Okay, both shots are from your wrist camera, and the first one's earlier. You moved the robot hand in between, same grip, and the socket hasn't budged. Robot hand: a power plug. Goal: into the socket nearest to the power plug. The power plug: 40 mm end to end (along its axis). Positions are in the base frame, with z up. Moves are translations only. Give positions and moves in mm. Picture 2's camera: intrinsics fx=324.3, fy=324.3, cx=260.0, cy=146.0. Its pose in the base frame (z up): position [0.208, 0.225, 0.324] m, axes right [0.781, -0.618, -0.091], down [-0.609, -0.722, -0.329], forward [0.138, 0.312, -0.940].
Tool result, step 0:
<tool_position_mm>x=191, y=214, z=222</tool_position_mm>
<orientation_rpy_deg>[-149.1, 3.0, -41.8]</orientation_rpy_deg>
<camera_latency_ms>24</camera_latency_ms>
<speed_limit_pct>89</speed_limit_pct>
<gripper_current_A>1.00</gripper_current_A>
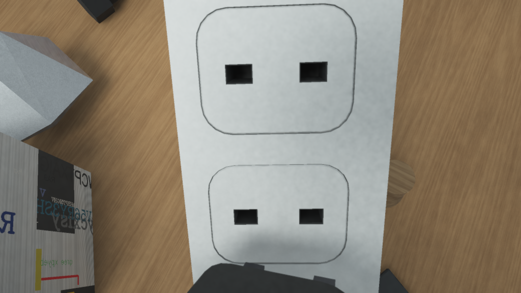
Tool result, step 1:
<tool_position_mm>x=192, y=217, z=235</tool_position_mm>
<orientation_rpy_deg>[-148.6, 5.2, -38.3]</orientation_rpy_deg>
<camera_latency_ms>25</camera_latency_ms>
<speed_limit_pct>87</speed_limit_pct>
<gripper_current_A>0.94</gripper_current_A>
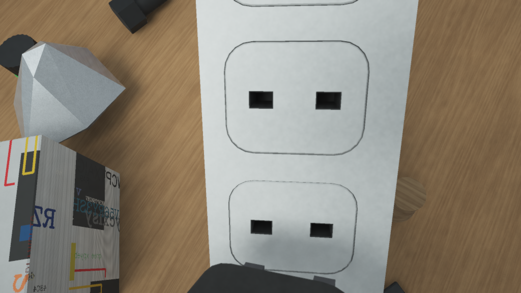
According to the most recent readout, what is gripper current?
0.94 A
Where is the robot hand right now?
x=192, y=217, z=235
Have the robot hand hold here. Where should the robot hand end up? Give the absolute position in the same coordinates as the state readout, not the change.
x=192, y=217, z=235
